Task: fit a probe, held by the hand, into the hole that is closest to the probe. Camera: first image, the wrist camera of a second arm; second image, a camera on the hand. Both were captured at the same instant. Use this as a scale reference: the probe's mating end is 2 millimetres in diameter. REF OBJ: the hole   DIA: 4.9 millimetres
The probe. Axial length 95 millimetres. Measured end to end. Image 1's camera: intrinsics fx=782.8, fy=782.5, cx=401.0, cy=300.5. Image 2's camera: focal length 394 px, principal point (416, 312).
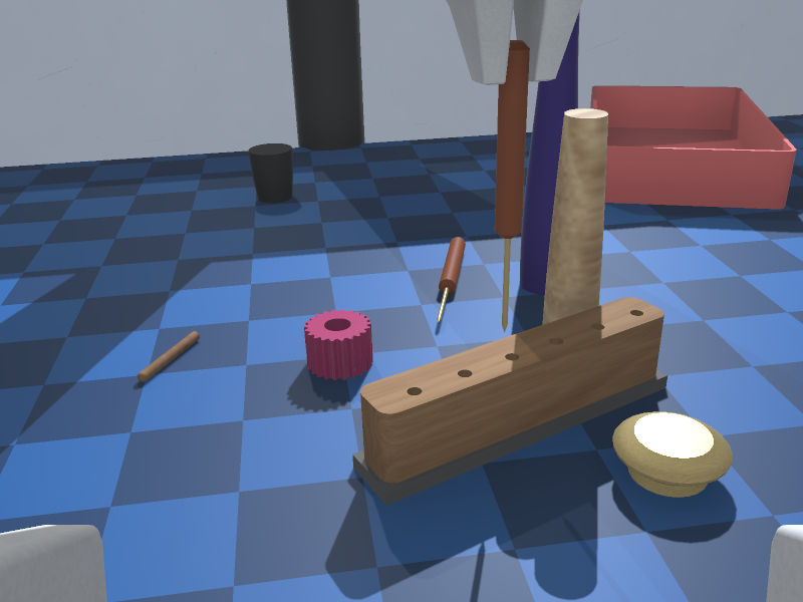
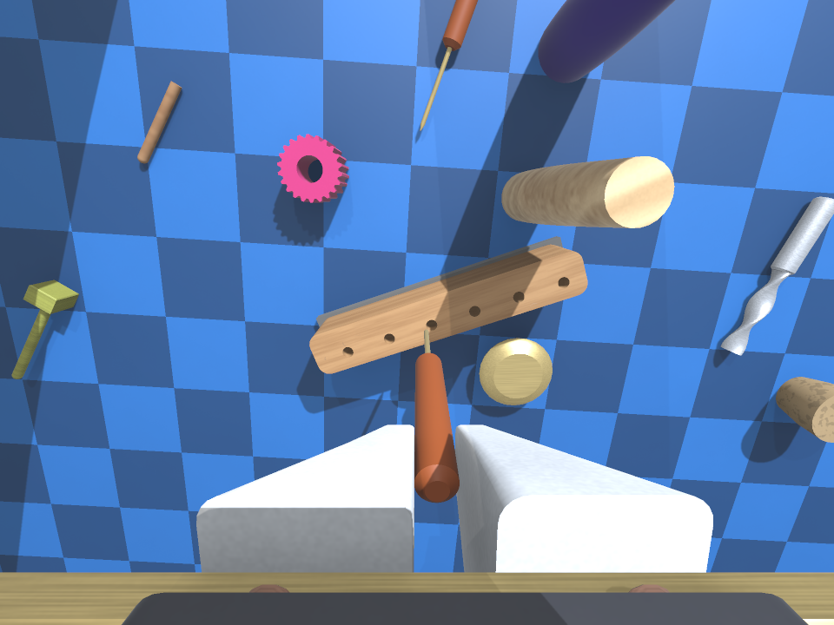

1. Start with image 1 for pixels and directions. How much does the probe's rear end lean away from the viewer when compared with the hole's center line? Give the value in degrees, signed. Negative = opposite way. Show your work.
Tip at (504, 332)
50 mm back along its center line: (509, 192)
If it were straight, that would be at (509, 192)
The difference has a component of 0.0 px away from the viewer
At about 1.02 px/mm, that's 0.0 / 1.02 = 0.0 mm
Its rear end leans asin(0.0 / 50) = 0° that way
Answer: 0
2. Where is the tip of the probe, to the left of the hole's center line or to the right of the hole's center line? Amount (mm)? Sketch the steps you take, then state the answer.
Tip at (504, 332), hole at (512, 356)
Gap along the axis ≈ 9.5 mm
Pushed straight in, it lands at (503, 356)
Its miss has a component of 8.6 px to the left
Scale that way ≈ 2.91 px/mm
Offset = 8.6 / 2.91 = 3.0 mm
Answer: 3.0 mm left
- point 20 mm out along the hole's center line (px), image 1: (514, 305)
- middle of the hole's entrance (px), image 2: (431, 325)
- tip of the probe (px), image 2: (426, 329)
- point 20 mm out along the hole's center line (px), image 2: (433, 340)
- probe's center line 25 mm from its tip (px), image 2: (427, 351)
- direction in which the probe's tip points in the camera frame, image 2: [0.00, -0.27, 0.96]
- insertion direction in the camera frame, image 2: [0.00, -0.27, 0.96]
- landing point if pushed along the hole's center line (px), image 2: (425, 322)
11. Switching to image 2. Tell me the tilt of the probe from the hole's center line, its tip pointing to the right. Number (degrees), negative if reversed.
0
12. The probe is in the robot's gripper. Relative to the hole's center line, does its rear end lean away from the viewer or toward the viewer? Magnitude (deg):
0°
